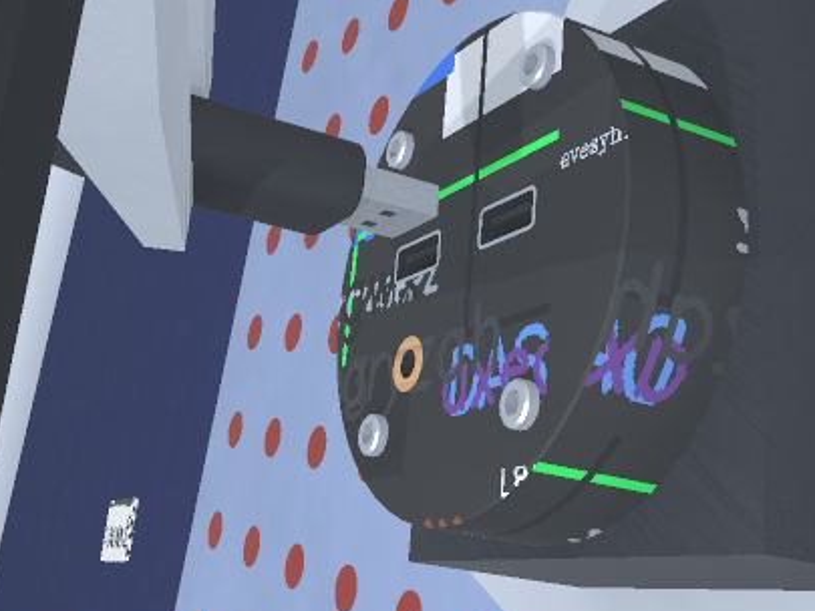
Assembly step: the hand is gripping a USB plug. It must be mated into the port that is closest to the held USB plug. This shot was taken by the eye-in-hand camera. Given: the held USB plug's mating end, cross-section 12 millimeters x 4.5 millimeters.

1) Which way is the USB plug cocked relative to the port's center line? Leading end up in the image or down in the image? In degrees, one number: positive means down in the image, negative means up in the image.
0
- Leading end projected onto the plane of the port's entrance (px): (503, 237)
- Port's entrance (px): (506, 218)

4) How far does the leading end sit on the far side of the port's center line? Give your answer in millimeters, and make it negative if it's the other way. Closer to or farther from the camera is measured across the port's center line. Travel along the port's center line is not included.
-0.8

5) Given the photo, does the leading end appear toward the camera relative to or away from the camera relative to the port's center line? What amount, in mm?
0.8 mm toward
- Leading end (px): (416, 213)
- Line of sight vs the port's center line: 59 deg

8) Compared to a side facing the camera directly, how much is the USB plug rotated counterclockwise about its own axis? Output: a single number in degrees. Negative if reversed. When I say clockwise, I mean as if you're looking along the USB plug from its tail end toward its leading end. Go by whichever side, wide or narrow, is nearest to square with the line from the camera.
23
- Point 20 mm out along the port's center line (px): (382, 182)
